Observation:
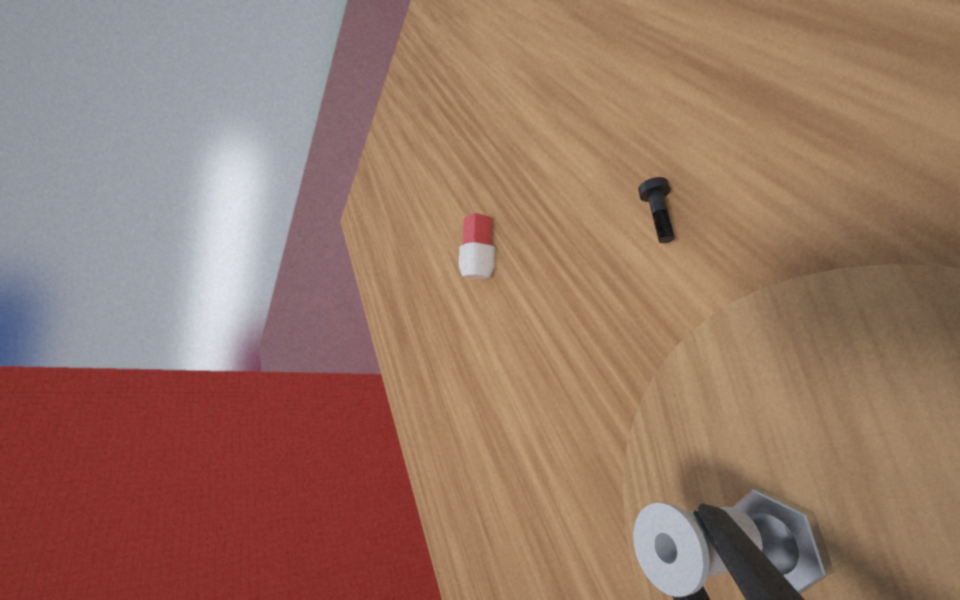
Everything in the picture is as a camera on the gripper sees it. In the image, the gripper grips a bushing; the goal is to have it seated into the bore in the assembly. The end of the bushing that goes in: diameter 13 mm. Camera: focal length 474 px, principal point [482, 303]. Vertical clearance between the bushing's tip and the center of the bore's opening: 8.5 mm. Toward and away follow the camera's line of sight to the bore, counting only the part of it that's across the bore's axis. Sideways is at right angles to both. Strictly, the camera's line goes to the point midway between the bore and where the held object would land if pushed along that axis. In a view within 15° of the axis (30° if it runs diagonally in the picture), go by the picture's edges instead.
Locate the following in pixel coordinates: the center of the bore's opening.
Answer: [767, 543]
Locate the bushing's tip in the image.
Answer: [734, 536]
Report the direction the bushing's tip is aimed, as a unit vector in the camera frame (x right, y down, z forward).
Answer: [0.87, 0.14, 0.48]
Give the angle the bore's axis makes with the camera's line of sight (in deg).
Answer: 31°
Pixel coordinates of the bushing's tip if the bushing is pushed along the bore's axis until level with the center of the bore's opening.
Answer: [753, 531]
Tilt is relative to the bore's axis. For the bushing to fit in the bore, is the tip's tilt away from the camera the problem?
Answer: No
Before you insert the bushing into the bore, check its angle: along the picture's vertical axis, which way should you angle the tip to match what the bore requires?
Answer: Up
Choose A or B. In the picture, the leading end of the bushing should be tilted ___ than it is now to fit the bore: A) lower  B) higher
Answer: B
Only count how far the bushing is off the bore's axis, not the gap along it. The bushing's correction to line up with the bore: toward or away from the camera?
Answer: Toward
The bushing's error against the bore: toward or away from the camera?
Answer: Away
